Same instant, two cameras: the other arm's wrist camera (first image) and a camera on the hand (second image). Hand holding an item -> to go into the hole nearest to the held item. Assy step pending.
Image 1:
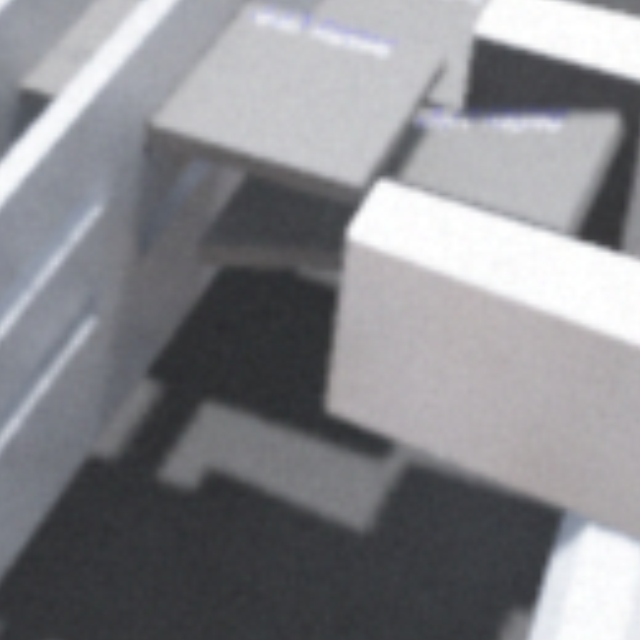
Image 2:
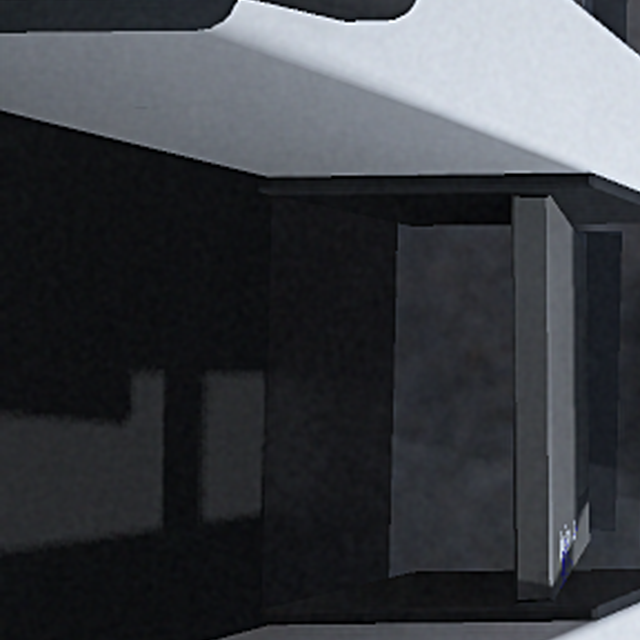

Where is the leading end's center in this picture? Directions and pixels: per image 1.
(246, 184)
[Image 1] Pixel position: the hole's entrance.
(191, 177)
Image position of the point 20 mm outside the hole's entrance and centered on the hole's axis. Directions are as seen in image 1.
(399, 240)
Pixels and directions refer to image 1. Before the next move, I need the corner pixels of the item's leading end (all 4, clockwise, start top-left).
(288, 109), (293, 127), (200, 264), (194, 245)
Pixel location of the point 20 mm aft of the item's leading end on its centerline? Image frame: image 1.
(453, 188)
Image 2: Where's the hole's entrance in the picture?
(596, 380)
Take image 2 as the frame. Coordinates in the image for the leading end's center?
(574, 394)
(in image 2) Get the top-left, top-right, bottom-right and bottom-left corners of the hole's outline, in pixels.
(577, 230), (622, 231), (615, 530), (570, 530)
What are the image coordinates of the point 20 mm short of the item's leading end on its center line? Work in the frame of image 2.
(551, 396)
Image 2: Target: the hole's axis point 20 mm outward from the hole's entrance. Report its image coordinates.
(483, 378)
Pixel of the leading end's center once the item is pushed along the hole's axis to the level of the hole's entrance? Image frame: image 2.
(598, 394)
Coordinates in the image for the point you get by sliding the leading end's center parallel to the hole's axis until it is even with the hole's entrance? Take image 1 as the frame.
(196, 169)
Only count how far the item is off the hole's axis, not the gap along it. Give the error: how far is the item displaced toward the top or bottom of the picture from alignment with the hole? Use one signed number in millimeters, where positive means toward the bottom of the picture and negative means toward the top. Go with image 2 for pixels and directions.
+1.2 mm
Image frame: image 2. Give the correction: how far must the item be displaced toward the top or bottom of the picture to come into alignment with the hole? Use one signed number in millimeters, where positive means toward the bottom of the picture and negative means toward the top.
-1.2 mm
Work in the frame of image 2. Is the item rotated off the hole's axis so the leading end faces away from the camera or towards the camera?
Away
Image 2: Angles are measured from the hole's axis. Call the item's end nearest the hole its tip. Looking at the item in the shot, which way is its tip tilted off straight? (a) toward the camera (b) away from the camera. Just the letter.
b
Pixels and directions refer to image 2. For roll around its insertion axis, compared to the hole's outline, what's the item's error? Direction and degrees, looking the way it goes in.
Counterclockwise 2°
